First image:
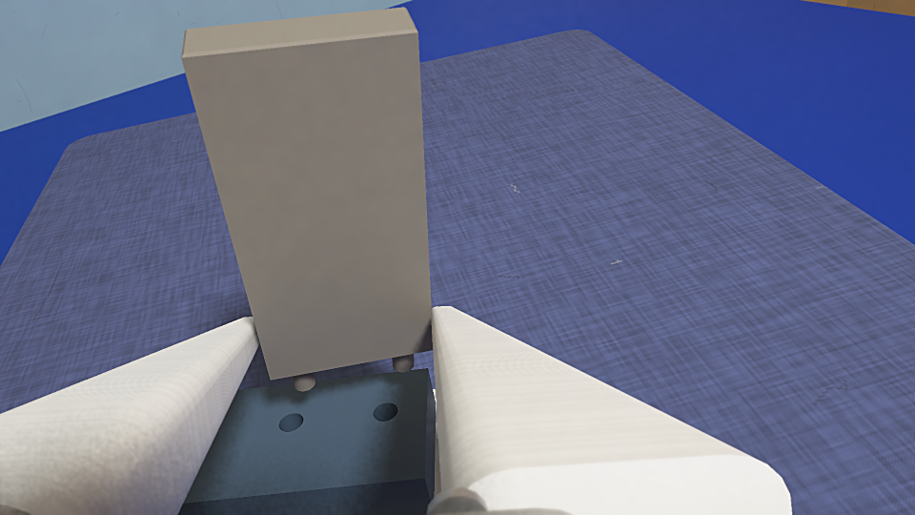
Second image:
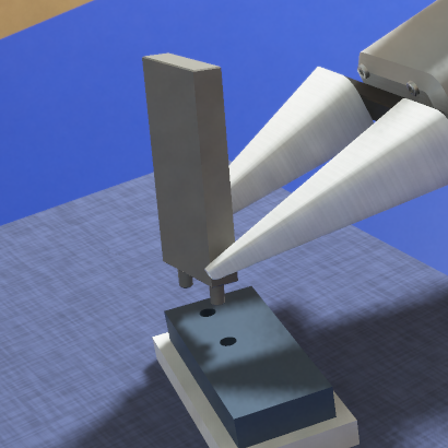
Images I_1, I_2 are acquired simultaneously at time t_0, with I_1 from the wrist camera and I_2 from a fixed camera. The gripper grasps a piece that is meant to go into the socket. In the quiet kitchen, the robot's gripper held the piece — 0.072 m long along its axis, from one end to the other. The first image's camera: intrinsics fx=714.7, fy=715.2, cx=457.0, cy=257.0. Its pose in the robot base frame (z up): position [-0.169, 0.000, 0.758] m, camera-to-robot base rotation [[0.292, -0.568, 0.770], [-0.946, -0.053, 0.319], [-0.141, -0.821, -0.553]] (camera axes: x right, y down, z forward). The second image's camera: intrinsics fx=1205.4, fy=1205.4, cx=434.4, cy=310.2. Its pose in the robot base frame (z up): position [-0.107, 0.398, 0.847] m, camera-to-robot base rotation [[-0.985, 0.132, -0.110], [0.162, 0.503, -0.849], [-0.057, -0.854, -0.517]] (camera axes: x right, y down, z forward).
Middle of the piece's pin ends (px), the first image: (354, 375)
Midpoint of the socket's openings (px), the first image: (338, 417)
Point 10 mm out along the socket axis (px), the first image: (326, 382)
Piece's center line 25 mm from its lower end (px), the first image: (340, 284)
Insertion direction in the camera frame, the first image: [0.14, 0.82, 0.55]
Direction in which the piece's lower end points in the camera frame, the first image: [0.01, 0.76, 0.65]
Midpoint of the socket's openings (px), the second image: (217, 326)
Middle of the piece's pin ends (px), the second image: (201, 295)
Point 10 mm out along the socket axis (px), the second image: (212, 299)
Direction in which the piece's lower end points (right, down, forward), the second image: [0.01, 0.93, 0.37]
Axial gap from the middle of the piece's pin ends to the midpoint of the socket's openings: 9.4 mm
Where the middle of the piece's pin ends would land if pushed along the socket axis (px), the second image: (206, 320)
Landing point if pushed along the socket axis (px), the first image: (364, 407)
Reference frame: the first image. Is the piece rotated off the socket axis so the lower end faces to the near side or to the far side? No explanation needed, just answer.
Far side
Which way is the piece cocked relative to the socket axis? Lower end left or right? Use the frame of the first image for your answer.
Left
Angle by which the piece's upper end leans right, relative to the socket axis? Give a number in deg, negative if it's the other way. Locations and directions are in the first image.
4.9
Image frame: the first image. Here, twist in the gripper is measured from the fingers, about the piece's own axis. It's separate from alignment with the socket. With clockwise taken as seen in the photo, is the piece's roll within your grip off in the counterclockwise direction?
Yes
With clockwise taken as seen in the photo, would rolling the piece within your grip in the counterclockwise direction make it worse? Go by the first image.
Yes
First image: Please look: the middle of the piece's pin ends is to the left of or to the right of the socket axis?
Right
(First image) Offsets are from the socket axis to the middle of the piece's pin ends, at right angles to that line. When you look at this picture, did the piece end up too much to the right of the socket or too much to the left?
right
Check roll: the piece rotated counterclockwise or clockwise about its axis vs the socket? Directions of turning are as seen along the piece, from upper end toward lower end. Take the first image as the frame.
Counterclockwise
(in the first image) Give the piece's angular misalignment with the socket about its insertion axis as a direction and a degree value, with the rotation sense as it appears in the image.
anticlockwise 12.2 deg
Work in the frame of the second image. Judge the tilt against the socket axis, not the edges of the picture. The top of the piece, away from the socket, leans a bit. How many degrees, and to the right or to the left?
4.6° to the right
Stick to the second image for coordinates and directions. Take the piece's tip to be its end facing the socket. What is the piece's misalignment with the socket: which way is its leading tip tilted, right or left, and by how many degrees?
Left, 4.6 degrees
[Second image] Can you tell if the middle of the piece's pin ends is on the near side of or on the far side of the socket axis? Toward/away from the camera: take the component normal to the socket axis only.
Far side
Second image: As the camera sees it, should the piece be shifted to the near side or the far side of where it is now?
the near side
